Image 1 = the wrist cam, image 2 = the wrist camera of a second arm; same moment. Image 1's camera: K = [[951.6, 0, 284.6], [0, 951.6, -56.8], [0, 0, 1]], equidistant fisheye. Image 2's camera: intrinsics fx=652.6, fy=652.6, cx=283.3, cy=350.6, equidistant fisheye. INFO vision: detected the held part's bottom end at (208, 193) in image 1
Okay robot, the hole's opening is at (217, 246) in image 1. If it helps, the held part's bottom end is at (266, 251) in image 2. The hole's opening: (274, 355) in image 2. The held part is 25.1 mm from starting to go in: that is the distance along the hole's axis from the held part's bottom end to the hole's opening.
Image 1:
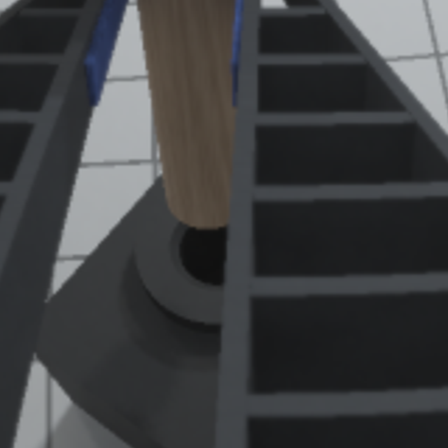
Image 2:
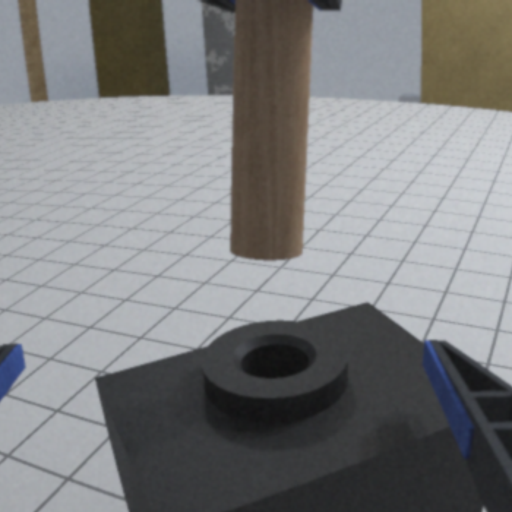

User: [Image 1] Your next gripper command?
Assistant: Swing the held part's tail end 9° towards the camera, pivoting on its tip. Shift the held part 0.9 mm away from the camera. Then slide it straight in.
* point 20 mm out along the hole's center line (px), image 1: (210, 202)
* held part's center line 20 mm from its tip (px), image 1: (200, 119)
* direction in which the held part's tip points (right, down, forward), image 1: [0.00, 0.78, 0.63]
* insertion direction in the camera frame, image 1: [0.00, 0.66, 0.75]
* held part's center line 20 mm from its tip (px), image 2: (269, 152)
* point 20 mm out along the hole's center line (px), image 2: (269, 272)
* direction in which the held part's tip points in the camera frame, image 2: [-0.04, 0.92, 0.39]
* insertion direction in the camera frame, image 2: [0.04, 0.85, 0.52]
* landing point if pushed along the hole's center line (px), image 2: (272, 357)
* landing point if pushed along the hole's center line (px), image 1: (217, 250)
